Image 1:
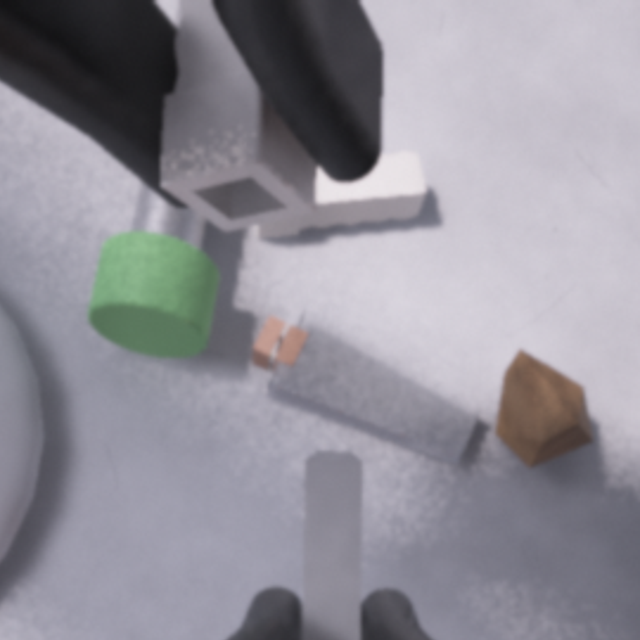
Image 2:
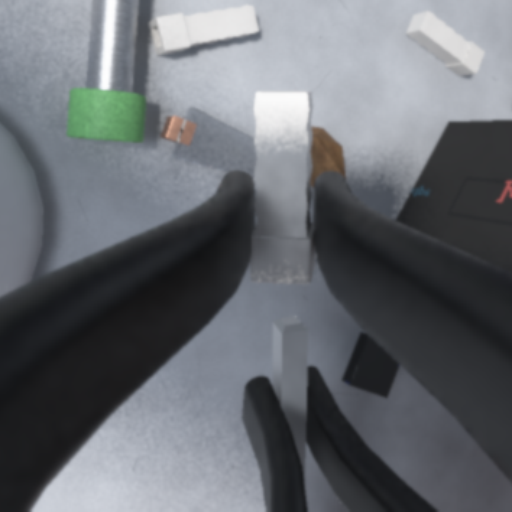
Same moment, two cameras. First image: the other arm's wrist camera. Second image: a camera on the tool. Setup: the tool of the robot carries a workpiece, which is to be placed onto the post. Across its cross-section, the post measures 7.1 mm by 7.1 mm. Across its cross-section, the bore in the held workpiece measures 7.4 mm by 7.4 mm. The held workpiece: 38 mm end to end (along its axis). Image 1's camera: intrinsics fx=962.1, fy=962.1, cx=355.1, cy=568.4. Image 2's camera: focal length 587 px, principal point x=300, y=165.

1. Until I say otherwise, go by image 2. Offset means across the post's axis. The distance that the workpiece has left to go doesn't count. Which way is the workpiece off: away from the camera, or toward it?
toward
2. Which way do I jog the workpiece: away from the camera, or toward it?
away
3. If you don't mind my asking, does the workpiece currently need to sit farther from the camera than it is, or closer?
farther
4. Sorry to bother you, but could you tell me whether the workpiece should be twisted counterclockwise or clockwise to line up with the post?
Counterclockwise
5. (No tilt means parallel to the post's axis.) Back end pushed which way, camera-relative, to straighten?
Toward the camera.
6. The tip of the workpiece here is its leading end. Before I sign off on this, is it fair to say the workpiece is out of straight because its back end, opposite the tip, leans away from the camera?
Yes
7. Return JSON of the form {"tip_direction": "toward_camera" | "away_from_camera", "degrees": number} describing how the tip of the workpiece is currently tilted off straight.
{"tip_direction": "toward_camera", "degrees": 2}
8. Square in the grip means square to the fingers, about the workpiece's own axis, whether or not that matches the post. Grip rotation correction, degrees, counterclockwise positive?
+7°
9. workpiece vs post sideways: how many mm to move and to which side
1.6 mm, right
